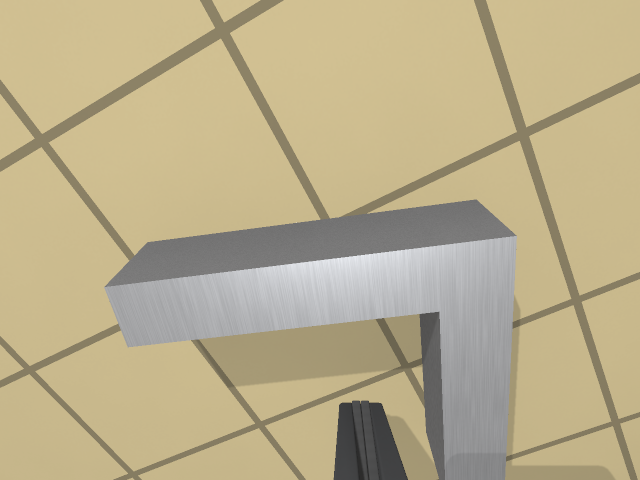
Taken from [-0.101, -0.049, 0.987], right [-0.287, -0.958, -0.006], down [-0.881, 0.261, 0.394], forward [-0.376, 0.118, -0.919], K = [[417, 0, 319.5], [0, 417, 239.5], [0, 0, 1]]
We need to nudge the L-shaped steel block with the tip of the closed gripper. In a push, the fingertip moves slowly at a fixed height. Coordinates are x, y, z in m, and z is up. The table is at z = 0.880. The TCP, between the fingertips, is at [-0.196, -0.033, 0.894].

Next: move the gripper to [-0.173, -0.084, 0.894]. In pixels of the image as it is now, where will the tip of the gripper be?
[530, 309]

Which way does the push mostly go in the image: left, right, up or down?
right

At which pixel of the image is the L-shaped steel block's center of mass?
[378, 319]

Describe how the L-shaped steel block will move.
It slides, and turns counterclockwise by about 35° (seen from above).
